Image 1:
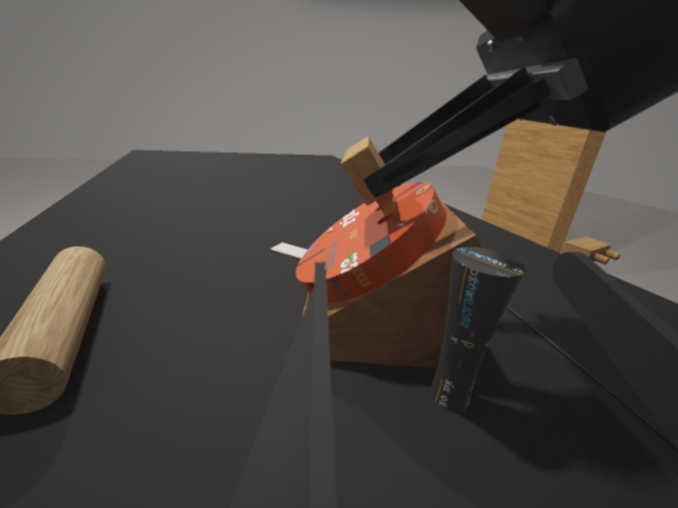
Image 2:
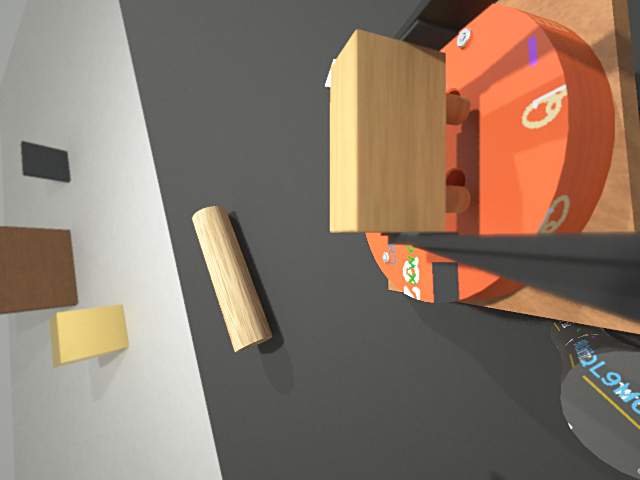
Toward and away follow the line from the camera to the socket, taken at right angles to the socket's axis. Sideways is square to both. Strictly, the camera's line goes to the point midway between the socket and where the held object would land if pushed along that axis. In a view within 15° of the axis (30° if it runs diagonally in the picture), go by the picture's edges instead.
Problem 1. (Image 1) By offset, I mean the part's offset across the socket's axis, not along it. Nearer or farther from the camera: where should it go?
farther
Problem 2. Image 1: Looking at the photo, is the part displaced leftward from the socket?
No
